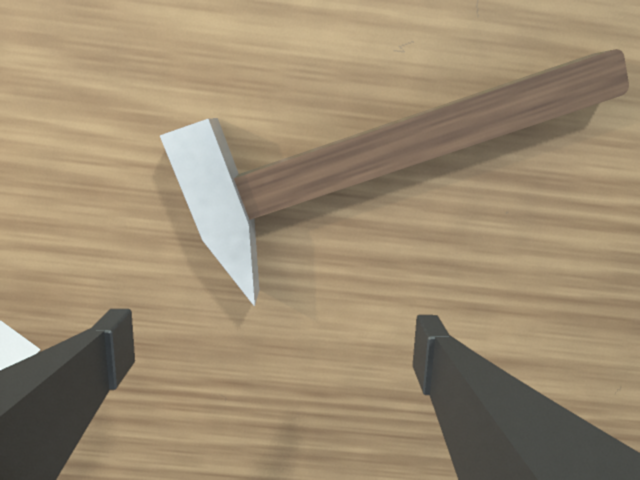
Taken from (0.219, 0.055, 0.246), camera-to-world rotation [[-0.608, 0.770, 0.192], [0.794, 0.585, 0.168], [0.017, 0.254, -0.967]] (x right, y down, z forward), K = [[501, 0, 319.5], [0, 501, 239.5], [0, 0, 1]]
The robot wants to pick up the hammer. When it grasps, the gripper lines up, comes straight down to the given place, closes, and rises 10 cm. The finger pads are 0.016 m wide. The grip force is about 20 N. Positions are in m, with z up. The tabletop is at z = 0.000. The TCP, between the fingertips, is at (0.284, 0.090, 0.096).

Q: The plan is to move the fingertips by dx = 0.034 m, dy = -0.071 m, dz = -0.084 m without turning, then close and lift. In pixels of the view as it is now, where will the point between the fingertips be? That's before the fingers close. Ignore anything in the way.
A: (125, 230)

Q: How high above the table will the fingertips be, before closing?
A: 0.012 m

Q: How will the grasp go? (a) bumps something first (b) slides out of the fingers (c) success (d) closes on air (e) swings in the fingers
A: a
